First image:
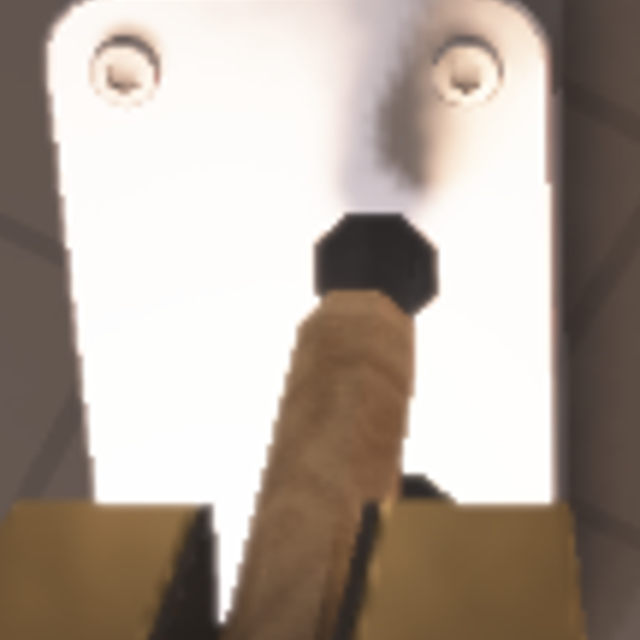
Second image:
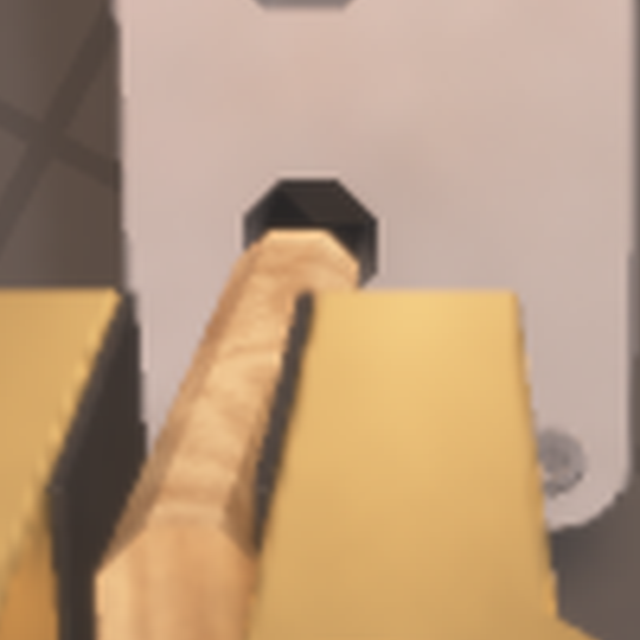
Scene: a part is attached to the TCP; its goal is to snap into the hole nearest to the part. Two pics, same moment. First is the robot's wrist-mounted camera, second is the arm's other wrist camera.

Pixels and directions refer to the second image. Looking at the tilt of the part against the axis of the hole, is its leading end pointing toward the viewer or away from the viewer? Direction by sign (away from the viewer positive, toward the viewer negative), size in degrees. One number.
0
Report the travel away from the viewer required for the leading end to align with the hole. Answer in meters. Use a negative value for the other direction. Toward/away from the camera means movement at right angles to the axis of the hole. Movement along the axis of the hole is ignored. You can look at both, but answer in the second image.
0.0002
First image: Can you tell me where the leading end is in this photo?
(358, 344)
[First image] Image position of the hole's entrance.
(375, 271)
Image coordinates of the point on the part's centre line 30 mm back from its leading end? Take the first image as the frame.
(309, 593)
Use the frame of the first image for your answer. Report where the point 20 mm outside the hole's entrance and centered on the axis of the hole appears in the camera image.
(348, 408)
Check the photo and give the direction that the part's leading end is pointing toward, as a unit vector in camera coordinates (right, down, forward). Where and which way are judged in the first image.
[0.00, -0.49, 0.87]
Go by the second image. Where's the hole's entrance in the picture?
(310, 244)
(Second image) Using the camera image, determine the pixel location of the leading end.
(297, 289)
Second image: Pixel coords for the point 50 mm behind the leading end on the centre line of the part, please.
(187, 601)
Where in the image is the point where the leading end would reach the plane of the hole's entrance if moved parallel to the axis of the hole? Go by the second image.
(313, 242)
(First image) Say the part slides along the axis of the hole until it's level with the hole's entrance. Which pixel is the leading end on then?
(372, 273)
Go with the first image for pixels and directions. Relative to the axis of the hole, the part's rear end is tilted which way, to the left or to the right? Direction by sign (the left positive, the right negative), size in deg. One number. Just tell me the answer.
0
